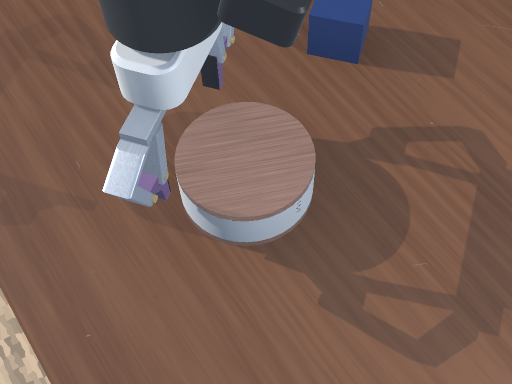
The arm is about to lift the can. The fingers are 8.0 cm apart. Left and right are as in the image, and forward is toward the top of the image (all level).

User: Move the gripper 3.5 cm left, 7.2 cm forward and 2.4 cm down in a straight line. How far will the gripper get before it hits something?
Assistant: All the way
